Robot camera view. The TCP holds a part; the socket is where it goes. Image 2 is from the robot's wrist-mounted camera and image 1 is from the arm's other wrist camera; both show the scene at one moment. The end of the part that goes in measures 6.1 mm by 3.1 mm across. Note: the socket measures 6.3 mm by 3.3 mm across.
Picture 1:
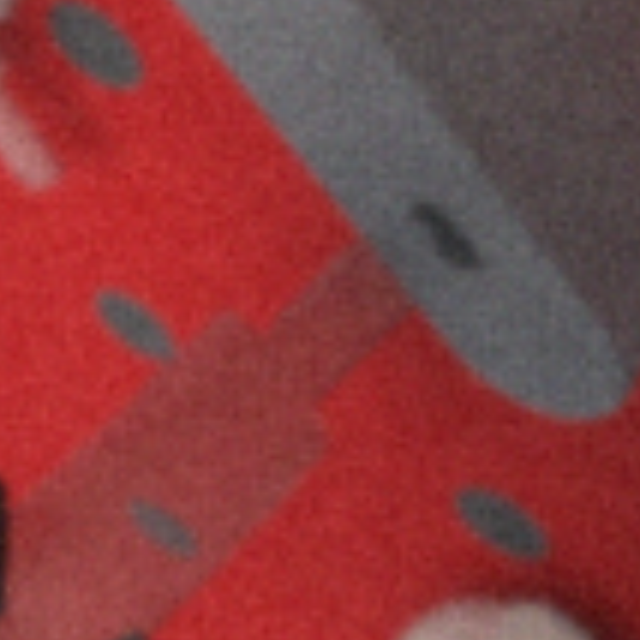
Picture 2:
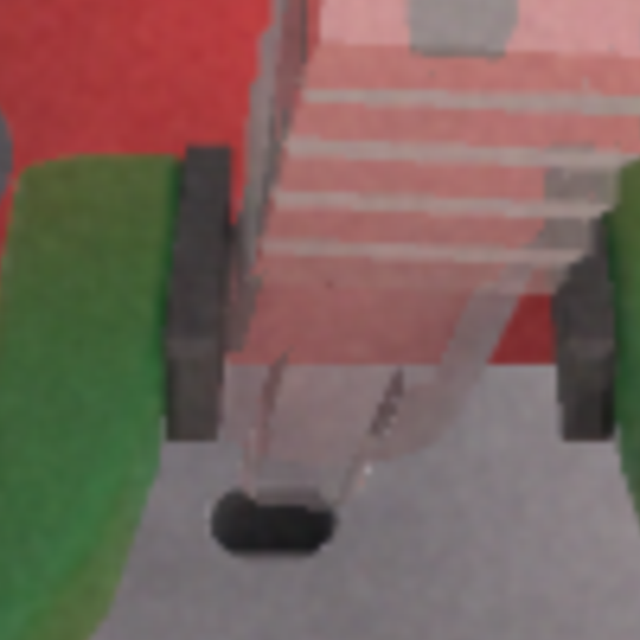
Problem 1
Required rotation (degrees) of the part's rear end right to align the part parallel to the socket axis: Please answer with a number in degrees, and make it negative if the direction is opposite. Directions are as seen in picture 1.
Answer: 6
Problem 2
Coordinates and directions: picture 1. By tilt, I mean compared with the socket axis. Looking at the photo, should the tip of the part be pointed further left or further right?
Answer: It should be pointed further left.
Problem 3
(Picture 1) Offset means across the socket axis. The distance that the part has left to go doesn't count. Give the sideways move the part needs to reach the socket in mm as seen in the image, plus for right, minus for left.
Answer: +2 mm
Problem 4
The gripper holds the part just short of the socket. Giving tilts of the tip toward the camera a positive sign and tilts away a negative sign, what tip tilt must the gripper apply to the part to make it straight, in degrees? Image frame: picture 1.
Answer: +3°
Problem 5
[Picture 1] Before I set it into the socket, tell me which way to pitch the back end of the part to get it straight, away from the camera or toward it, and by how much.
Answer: Away from the camera by 3°
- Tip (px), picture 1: (391, 266)
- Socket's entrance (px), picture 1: (446, 238)
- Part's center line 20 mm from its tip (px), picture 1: (211, 446)
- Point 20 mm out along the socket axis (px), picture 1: (290, 442)
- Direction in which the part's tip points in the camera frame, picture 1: [0.66, -0.60, 0.44]
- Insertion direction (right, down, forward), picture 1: [0.60, -0.70, 0.40]
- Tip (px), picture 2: (300, 476)
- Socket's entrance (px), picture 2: (272, 519)
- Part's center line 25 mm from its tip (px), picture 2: (357, 323)
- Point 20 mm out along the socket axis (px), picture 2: (258, 405)
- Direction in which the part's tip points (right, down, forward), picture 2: [-0.12, 0.44, 0.89]
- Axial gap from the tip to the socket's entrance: 4 mm
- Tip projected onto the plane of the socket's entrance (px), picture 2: (302, 500)
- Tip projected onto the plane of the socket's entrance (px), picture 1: (424, 224)
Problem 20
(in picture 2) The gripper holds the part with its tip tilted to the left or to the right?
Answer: The tip is tilted to the left.
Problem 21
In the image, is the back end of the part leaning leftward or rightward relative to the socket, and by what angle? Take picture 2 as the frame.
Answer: Rightward, 7°
